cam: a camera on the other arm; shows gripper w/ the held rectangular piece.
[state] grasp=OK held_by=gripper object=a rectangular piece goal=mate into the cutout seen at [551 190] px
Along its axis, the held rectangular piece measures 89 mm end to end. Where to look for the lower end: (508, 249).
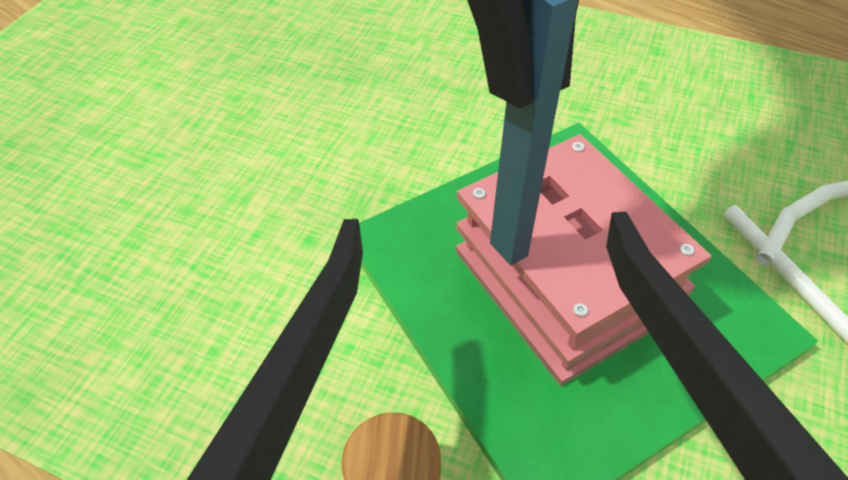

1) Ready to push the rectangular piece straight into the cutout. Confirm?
No. Roll the rectangular piece 3° clockwise, as seen from its upper end. Shift the rectangular piece 11 mm to the right and 31 mm further from the camera. Then guide it straight in.
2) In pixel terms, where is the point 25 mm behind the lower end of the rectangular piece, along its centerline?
(517, 195)
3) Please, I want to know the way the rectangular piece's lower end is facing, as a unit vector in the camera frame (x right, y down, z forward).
[0.00, 0.63, 0.78]
